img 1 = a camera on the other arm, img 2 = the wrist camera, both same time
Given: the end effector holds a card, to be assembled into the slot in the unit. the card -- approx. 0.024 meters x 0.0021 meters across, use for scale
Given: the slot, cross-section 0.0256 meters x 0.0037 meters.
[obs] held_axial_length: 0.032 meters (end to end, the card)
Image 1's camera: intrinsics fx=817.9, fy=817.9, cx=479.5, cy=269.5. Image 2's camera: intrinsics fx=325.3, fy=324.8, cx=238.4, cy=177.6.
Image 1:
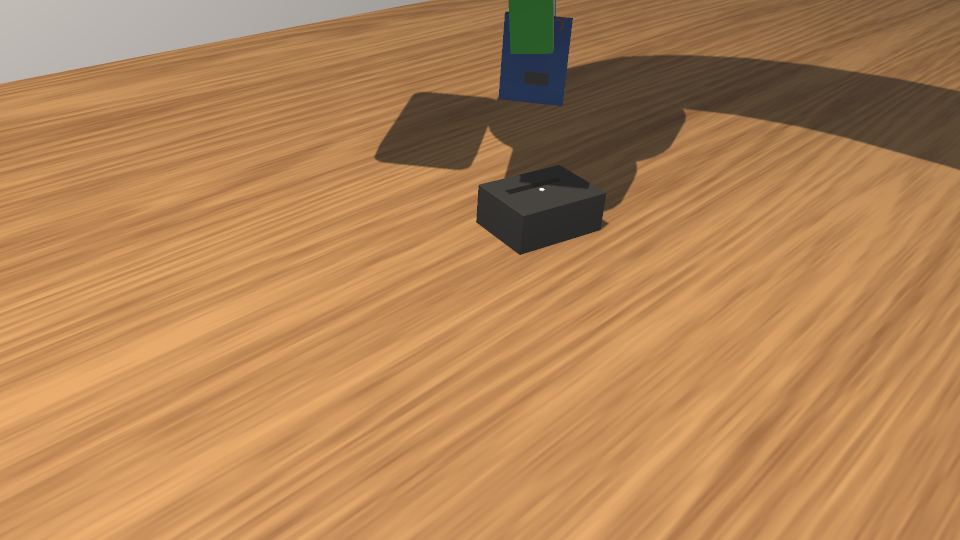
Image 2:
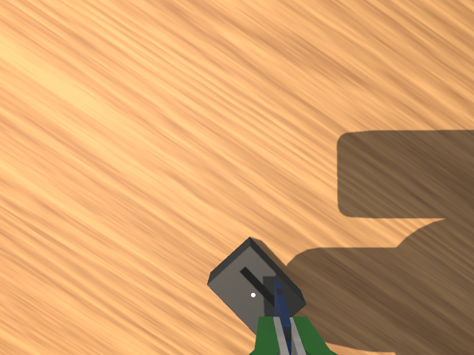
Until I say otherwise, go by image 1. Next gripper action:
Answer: Turn the card 43° counterclockwise, as seen from its back end. Move the card 4.4 mm right and 5.0 mm toward the camera. Then push it straight in.
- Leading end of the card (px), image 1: (530, 102)
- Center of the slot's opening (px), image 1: (534, 185)
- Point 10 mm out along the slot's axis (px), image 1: (536, 161)
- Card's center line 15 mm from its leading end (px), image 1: (534, 62)
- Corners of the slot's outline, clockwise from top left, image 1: (504, 190), (556, 176), (562, 180), (510, 193)
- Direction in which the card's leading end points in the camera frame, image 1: [-0.06, 0.85, 0.52]
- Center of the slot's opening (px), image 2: (260, 288)
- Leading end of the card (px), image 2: (276, 310)
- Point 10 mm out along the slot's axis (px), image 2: (261, 297)
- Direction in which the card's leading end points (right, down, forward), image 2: [0.02, -0.09, 1.00]
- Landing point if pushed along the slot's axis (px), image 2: (270, 278)
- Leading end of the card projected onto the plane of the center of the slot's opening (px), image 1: (523, 178)
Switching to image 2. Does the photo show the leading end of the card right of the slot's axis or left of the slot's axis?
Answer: Right
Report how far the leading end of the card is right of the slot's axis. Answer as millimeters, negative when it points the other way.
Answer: 5.4
